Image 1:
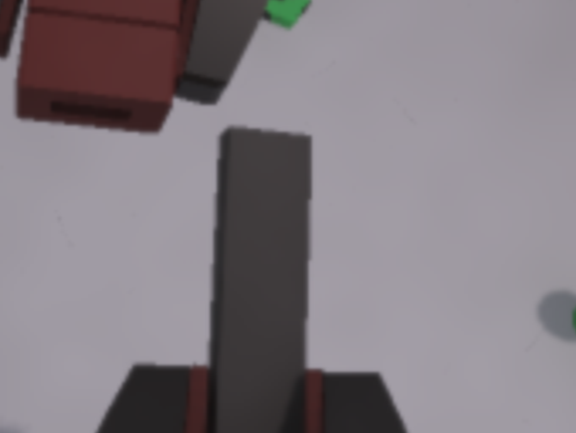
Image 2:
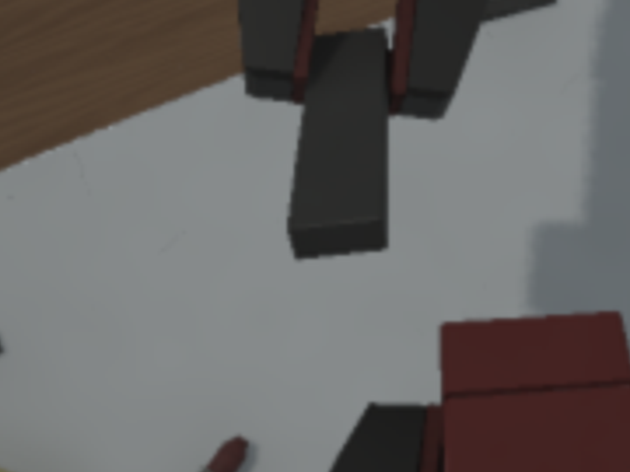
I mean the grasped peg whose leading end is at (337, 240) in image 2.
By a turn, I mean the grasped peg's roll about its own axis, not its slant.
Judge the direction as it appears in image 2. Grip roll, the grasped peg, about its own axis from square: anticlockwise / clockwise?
anticlockwise

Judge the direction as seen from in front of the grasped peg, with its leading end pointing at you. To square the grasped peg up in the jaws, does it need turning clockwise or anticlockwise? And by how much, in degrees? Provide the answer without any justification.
16 deg clockwise

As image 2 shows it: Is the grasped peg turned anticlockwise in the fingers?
yes

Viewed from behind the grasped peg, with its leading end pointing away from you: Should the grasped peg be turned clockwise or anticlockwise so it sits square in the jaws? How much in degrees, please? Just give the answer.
16 deg anticlockwise
